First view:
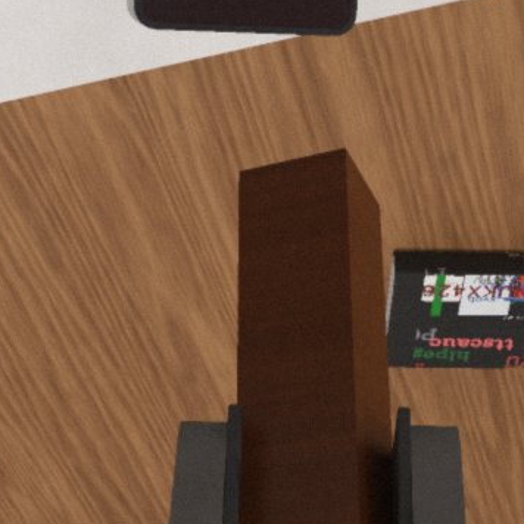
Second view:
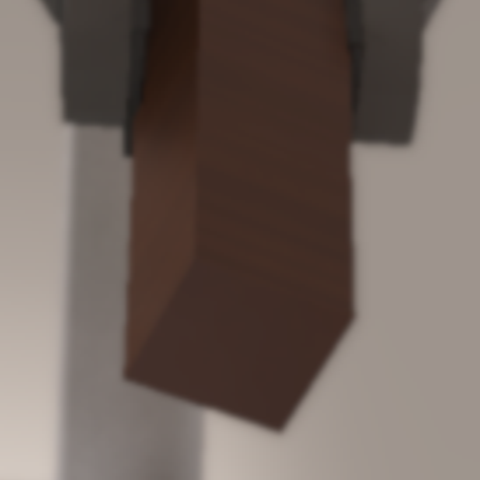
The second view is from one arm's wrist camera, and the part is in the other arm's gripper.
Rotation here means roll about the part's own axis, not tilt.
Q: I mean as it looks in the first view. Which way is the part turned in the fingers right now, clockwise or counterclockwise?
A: Counterclockwise
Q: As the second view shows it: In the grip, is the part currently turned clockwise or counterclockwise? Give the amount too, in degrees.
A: 19.8 deg clockwise
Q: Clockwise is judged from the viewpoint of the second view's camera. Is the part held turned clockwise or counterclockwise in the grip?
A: Clockwise
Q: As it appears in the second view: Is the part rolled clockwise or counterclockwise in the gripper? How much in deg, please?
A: 19.8 deg clockwise
